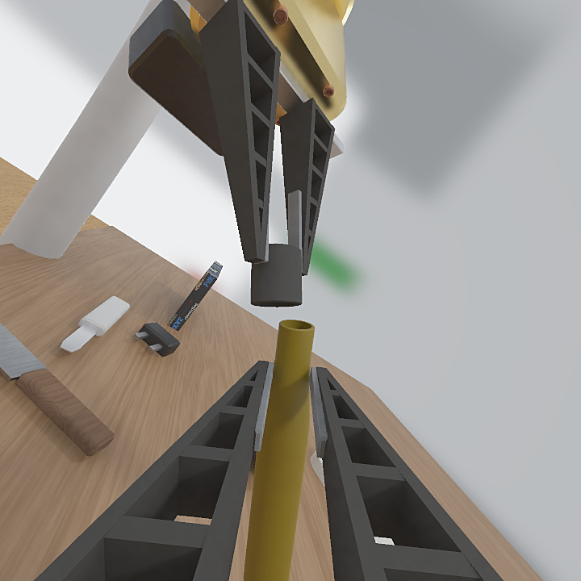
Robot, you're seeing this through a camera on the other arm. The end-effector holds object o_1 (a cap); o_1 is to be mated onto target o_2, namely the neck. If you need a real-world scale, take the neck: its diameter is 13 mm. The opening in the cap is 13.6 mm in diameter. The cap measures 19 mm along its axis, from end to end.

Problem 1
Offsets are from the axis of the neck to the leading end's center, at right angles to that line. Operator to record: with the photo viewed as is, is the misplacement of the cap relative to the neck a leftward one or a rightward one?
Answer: Leftward
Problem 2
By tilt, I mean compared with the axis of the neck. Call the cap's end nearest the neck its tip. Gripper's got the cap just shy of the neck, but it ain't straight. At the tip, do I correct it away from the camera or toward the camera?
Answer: Away
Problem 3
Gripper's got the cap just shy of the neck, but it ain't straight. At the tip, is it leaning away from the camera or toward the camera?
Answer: Toward
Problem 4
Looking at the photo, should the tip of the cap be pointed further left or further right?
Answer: It should be pointed further left.
